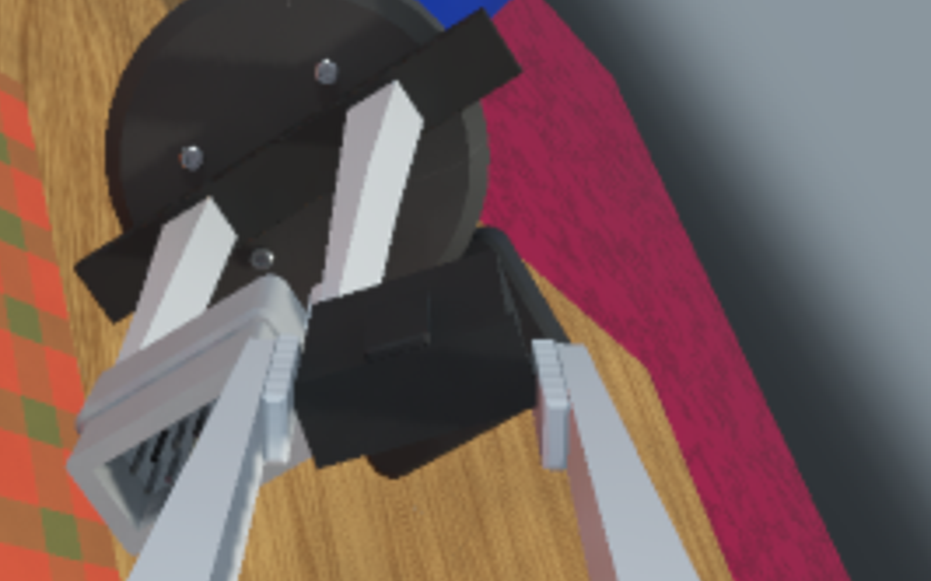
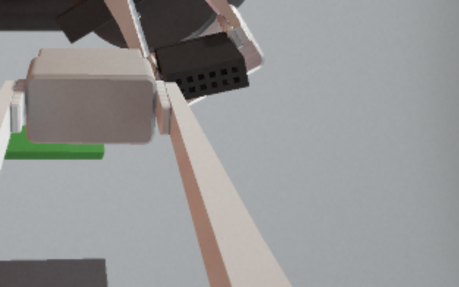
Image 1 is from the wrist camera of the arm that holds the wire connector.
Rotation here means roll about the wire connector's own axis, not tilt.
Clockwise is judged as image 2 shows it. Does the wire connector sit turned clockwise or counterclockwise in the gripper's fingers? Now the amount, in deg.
clockwise, 18.6 degrees
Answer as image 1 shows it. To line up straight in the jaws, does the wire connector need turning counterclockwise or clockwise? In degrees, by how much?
clockwise, 18.6 degrees
